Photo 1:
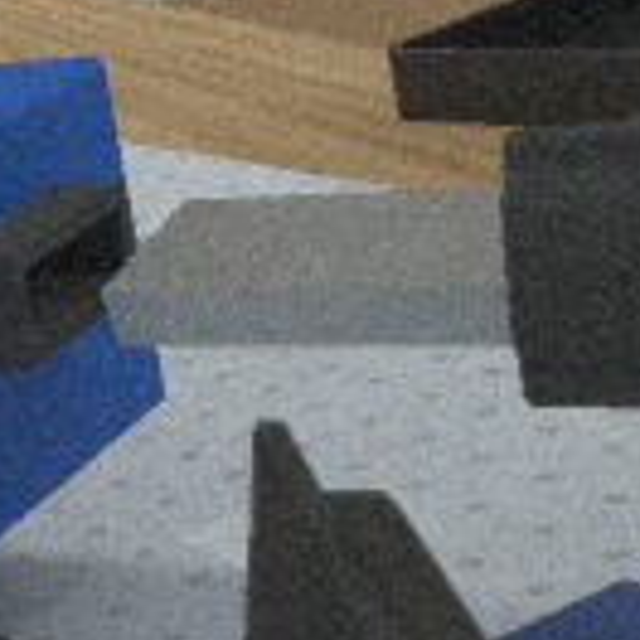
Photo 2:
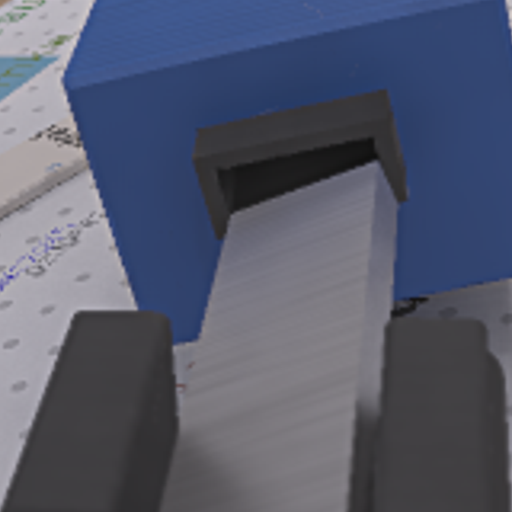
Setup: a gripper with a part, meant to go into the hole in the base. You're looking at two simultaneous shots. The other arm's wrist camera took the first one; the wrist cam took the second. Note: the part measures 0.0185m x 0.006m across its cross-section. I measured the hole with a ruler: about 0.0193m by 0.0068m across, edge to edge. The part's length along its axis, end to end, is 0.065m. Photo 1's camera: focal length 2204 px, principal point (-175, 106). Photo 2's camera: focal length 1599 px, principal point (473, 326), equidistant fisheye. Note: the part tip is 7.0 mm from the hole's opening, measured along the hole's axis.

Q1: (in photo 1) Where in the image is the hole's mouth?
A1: (79, 272)

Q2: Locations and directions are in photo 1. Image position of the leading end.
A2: (152, 271)

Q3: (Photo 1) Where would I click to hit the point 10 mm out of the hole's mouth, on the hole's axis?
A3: (171, 270)

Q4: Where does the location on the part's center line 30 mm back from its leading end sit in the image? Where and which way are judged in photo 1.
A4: (445, 264)

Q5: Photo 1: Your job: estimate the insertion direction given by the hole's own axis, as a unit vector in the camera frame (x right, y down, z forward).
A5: [-0.80, 0.06, 0.59]

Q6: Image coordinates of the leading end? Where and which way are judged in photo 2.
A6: (314, 208)

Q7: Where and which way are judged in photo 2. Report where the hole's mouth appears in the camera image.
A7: (300, 179)

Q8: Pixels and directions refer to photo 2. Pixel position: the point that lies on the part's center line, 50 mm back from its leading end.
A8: (273, 464)

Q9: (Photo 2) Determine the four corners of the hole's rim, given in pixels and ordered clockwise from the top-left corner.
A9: (215, 171), (373, 138), (385, 188), (229, 220)

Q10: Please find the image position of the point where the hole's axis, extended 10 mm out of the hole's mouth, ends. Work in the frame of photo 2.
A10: (298, 219)

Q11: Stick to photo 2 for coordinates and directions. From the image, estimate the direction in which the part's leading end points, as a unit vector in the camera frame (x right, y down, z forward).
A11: [-0.01, -0.52, 0.86]

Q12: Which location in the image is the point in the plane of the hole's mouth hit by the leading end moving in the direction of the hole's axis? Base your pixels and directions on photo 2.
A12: (315, 181)

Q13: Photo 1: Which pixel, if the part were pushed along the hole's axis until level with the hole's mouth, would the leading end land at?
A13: (89, 272)

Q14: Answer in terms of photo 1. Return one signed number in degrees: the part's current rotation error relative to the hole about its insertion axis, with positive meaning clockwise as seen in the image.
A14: -10

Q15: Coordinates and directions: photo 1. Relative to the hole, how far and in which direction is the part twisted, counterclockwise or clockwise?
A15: It's twisted 10° counterclockwise.

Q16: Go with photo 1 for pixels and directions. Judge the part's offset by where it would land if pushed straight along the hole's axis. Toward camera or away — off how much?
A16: 1.8 mm away from the camera.

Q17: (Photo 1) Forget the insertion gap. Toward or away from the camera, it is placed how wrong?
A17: Too far away from the camera

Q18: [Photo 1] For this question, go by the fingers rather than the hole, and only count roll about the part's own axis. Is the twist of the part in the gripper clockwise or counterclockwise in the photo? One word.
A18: counterclockwise

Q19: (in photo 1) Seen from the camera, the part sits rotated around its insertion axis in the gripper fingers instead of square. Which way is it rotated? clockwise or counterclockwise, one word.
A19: counterclockwise

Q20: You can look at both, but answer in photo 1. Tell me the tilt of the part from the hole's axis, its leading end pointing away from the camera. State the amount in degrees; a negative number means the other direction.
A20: 3
